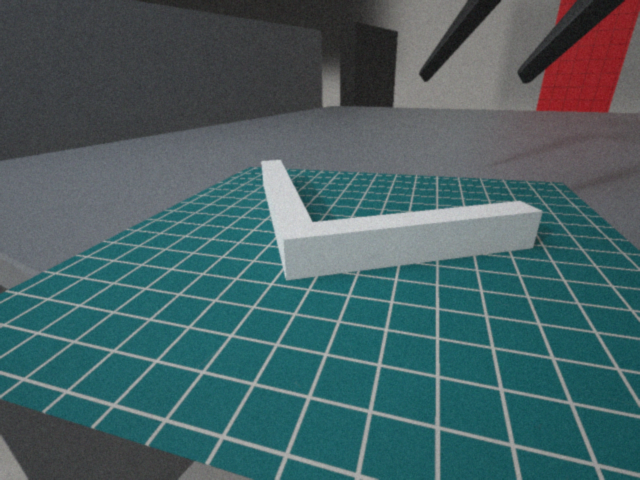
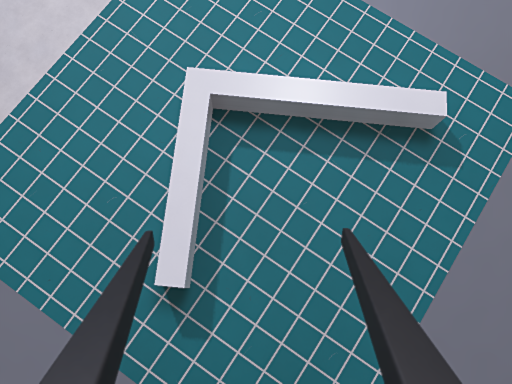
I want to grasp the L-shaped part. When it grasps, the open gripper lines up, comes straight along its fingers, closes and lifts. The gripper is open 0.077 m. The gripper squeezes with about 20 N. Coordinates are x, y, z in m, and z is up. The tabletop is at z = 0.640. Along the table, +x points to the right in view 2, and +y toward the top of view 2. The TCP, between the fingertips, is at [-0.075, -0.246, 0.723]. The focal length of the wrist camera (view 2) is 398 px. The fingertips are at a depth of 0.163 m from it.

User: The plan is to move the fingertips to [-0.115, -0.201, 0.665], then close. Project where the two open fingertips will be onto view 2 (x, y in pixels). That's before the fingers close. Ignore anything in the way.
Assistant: [111, 171] and [245, 170]

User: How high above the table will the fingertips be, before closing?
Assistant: 0.025 m

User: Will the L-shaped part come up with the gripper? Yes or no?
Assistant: No

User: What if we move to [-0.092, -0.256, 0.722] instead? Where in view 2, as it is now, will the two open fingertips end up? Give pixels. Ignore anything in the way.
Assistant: [111, 261] and [301, 259]

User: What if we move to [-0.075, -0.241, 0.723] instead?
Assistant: [154, 226] and [341, 224]

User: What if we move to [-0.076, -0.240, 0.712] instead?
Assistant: [158, 227] and [333, 225]

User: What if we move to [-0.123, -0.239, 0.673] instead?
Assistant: [85, 235] and [230, 233]

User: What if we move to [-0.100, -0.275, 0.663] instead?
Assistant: [129, 306] and [272, 303]

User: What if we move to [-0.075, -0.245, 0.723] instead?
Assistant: [153, 234] and [341, 232]

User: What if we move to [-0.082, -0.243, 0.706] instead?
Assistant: [147, 235] and [317, 233]

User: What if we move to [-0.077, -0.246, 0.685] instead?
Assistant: [167, 246] and [320, 244]
